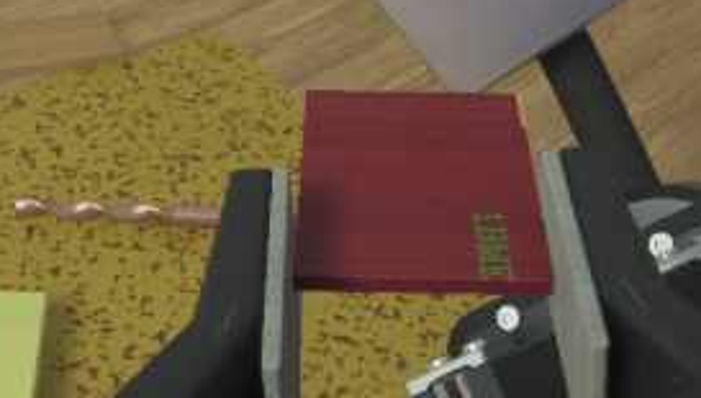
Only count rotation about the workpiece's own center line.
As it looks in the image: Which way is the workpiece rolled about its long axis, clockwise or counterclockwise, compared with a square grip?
Clockwise
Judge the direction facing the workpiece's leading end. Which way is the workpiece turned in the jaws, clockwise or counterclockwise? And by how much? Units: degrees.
5° counterclockwise
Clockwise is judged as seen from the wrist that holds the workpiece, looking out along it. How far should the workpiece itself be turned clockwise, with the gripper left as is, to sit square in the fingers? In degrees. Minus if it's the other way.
-5
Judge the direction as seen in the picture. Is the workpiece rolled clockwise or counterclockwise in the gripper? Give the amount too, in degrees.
5° clockwise
